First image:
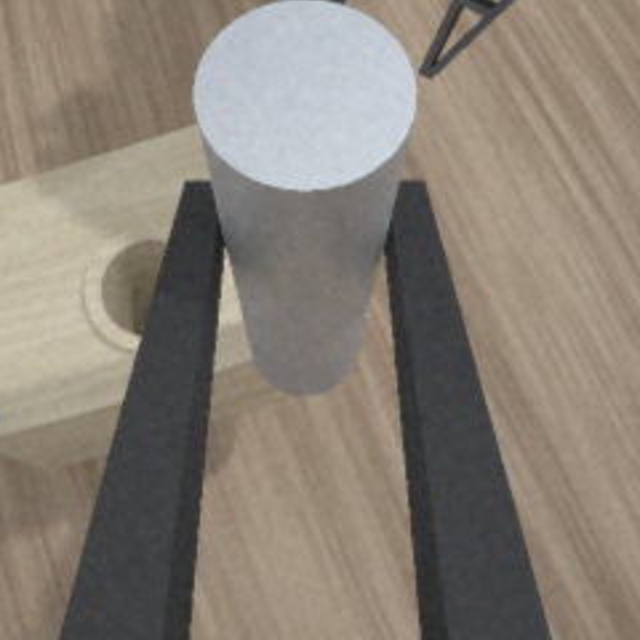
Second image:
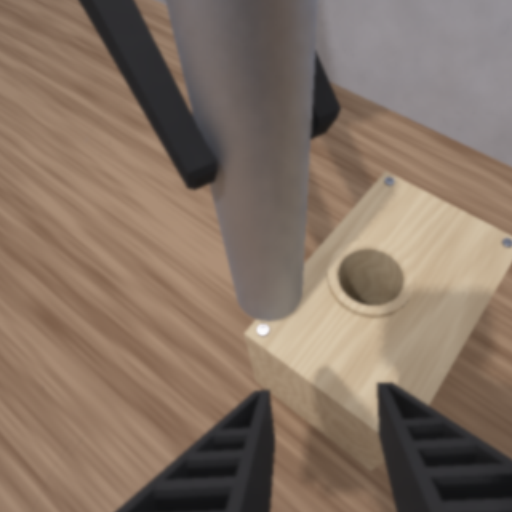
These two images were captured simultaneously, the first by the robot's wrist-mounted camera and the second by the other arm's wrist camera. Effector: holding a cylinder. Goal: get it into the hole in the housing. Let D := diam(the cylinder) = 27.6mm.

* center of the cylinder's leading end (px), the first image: (304, 345)
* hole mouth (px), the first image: (151, 286)
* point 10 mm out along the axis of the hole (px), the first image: (144, 274)
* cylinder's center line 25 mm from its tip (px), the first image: (304, 319)
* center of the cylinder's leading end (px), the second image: (269, 290)
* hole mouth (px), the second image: (371, 275)
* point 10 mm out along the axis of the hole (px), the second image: (375, 262)
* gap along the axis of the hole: 0.0011 m
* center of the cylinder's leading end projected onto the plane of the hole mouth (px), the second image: (269, 292)
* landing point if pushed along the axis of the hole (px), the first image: (304, 346)
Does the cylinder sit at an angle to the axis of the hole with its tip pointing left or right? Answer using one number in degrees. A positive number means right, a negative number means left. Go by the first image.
0
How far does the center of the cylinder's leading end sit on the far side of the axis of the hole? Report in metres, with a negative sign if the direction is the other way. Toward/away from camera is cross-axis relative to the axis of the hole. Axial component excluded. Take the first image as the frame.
-0.0276
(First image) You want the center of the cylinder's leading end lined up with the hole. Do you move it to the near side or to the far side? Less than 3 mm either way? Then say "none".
far side
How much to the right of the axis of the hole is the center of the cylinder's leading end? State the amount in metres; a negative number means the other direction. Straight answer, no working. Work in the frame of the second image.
-0.0415
